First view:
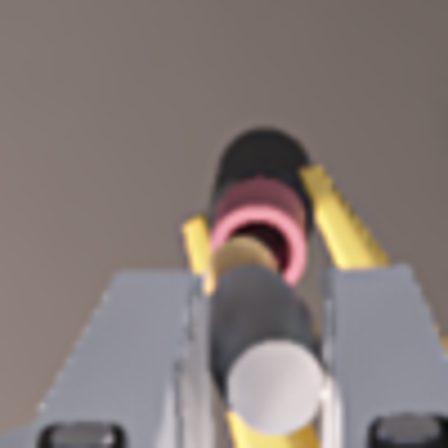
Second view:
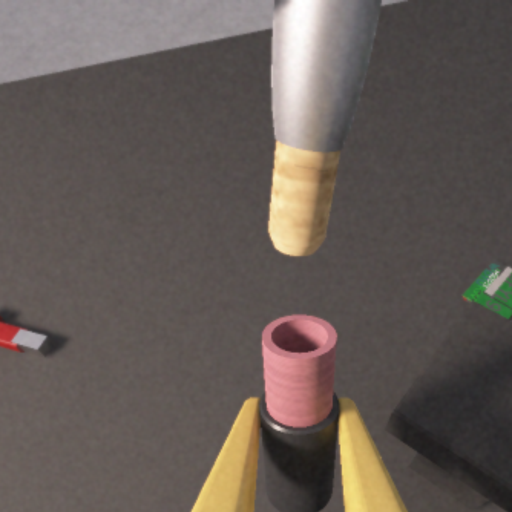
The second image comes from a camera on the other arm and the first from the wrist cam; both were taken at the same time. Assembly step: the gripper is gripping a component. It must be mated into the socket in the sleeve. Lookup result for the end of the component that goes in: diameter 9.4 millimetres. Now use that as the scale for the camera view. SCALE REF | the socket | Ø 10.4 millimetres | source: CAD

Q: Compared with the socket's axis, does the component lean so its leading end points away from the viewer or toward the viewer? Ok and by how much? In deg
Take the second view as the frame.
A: 0°
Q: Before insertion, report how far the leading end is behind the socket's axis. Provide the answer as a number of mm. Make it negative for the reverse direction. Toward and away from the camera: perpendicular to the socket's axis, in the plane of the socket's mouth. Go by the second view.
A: 4
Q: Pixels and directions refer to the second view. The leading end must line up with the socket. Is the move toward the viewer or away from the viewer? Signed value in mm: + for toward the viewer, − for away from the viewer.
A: 4
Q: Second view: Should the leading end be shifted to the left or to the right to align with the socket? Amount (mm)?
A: Right, 1 mm
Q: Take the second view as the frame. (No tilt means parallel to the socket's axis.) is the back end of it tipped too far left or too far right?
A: right
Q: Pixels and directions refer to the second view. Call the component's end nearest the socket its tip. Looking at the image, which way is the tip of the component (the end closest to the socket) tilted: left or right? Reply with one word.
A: left
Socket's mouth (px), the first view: (257, 253)
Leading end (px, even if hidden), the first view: (238, 267)
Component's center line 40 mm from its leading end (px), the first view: (268, 366)
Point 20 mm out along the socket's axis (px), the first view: (253, 299)
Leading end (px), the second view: (295, 246)
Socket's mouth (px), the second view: (299, 335)
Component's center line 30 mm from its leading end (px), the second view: (325, 21)
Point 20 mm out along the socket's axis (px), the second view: (299, 230)
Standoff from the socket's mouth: 16 mm
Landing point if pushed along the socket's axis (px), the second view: (295, 324)
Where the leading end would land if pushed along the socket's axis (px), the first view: (243, 233)
